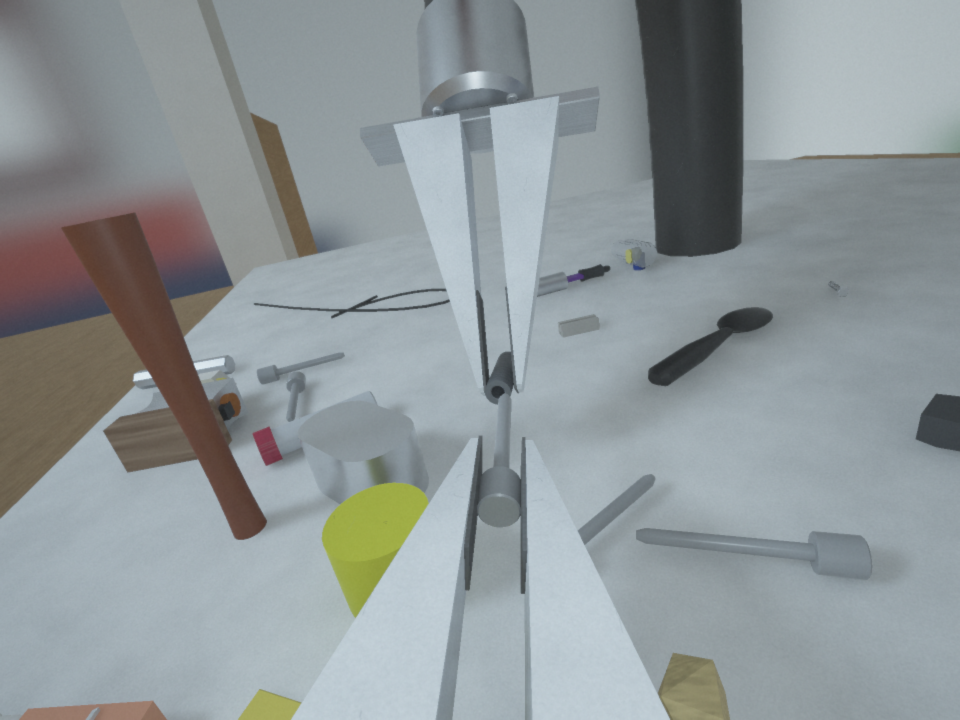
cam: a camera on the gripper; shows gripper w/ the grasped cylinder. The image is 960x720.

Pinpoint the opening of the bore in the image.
x=497, y=392
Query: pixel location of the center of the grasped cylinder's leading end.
x=505, y=396
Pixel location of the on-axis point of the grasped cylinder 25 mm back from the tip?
x=503, y=432
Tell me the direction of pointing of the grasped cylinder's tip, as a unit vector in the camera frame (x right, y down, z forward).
[0.07, -0.43, 0.90]
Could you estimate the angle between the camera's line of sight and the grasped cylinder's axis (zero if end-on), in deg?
30.1
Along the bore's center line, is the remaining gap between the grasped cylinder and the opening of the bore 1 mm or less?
no
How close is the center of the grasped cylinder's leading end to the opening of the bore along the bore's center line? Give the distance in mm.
7 mm
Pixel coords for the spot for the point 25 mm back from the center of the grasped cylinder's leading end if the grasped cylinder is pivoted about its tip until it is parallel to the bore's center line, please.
x=495, y=426
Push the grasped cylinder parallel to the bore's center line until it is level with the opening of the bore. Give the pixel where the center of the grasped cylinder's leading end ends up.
x=507, y=389
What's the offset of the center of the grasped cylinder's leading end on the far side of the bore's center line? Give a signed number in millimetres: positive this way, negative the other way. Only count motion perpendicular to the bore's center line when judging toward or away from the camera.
-3
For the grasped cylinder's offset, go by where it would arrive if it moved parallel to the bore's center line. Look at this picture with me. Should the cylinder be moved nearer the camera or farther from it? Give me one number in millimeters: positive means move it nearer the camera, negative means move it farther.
-3 mm
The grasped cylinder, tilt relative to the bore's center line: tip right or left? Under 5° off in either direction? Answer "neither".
left
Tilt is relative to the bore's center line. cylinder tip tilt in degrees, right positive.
-7.2
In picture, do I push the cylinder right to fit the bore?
No
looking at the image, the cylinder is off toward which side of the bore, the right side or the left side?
the right side
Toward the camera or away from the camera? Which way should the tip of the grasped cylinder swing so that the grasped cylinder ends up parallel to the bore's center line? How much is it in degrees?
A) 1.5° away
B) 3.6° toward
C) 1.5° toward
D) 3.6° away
D
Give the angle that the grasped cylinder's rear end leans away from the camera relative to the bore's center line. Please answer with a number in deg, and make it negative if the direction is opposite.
3.6
